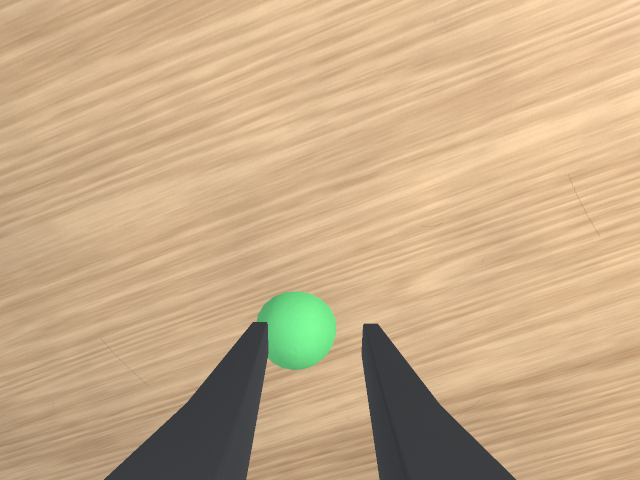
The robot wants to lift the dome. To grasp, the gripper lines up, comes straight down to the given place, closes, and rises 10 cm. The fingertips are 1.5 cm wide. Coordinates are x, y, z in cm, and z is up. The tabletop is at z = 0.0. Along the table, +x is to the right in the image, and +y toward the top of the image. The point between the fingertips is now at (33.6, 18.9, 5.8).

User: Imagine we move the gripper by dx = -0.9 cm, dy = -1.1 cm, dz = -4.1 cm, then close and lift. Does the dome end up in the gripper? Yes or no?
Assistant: No
